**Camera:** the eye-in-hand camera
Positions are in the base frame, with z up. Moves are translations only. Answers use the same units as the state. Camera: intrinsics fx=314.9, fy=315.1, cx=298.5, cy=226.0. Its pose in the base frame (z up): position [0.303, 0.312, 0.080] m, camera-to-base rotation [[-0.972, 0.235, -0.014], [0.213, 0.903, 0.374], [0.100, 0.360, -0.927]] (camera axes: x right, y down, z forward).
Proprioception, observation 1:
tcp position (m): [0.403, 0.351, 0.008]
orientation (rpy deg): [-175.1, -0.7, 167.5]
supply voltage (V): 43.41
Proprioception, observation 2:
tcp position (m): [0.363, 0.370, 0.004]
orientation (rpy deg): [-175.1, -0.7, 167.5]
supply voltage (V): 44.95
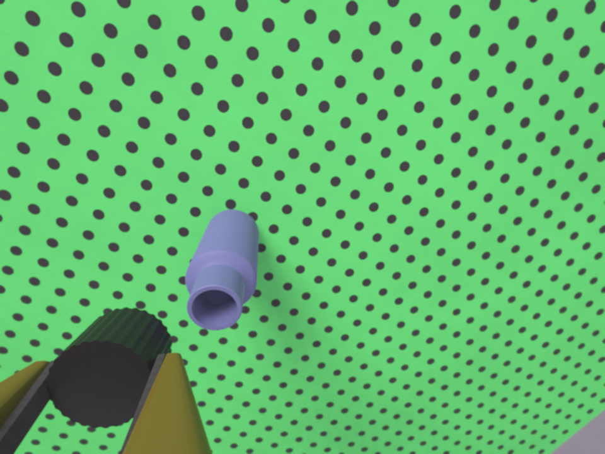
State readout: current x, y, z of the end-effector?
[0.363, 0.370, 0.004]

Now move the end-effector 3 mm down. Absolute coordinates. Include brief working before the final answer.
Now at [0.363, 0.370, 0.004]
Move by [0.000, 0.000, -0.003]
x: 0.363 + 0.000 = 0.363
y: 0.370 + 0.000 = 0.370
z: 0.004 - 0.003 = 0.001
So: [0.363, 0.370, 0.001]

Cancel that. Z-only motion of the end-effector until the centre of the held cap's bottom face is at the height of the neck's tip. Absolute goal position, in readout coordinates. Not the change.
[0.363, 0.370, -0.009]
